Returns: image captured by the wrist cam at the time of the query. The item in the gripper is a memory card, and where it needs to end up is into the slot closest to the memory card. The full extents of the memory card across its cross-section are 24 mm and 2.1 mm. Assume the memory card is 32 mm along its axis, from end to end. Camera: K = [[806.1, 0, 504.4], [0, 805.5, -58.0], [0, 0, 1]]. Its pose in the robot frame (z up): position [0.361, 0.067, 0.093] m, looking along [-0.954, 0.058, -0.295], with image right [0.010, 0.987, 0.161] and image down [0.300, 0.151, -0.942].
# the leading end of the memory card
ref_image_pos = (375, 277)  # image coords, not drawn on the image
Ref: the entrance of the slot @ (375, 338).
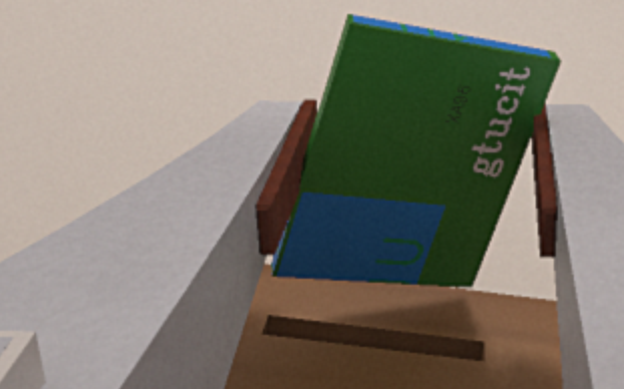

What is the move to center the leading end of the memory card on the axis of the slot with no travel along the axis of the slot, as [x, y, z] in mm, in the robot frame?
[4.8, 1.2, 0.0]

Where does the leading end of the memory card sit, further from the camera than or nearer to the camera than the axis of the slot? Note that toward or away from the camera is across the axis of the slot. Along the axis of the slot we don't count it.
Further

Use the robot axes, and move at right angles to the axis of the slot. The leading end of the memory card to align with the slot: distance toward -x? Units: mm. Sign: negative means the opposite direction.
-5
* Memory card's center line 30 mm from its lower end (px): (453, 53)

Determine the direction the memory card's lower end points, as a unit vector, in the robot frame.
[0.01, -0.17, -0.99]

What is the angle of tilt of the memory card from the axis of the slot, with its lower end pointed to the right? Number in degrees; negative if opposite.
-10

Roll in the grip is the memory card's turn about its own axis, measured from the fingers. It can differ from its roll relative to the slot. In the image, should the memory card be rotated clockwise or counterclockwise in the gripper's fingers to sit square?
clockwise

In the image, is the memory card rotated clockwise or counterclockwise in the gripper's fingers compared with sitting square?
counterclockwise

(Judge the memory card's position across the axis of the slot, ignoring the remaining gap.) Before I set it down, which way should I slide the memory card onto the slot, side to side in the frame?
Right
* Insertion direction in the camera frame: [-0.16, 0.94, 0.29]

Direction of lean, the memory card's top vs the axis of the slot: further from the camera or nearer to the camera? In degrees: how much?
0°
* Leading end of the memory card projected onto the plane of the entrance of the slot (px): (371, 305)
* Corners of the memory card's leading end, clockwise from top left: (270, 264), (467, 276), (471, 289), (271, 278)
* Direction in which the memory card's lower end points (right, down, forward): [-0.32, 0.91, 0.27]

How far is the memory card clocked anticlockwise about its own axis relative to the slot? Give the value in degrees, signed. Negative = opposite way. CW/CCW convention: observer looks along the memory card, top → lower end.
16

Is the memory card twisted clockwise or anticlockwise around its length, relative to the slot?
Anticlockwise
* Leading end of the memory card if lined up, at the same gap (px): (379, 308)
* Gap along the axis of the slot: 4 mm
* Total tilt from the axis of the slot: 10°
